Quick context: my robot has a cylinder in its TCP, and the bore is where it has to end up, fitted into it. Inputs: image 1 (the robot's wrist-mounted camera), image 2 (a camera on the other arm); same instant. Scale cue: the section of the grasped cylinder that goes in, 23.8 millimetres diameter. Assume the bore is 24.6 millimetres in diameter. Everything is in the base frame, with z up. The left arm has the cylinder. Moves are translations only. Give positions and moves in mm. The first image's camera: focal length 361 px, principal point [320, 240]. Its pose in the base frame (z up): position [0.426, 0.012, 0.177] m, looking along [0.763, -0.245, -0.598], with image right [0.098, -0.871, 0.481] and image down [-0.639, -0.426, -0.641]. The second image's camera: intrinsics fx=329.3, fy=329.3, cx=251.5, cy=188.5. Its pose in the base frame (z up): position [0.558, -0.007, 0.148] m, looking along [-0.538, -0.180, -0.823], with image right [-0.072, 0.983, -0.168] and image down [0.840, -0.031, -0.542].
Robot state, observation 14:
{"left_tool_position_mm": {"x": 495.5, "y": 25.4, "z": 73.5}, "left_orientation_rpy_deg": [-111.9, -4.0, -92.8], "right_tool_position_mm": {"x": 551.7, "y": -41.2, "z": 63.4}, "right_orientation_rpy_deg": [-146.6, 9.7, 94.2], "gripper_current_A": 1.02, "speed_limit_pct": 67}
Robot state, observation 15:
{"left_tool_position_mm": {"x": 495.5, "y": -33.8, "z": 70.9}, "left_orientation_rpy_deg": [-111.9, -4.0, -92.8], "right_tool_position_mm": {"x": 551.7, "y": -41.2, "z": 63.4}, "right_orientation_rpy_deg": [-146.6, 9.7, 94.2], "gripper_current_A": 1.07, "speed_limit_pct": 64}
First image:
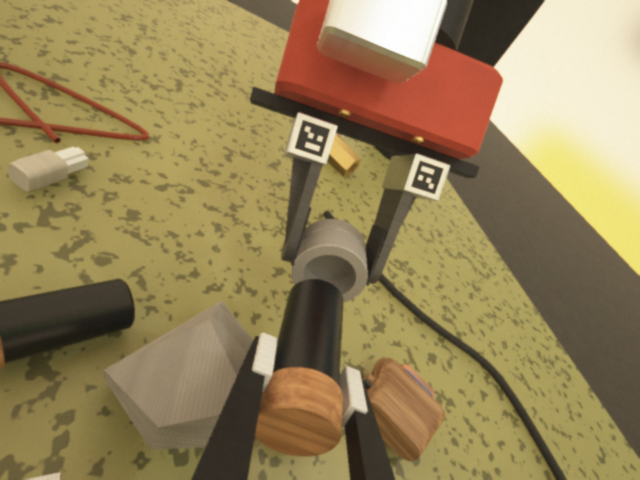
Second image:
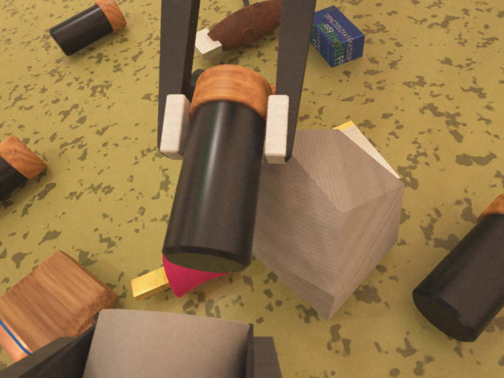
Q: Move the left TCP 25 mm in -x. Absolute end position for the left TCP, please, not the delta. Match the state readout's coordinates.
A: {"x": 470.5, "y": -33.8, "z": 70.9}
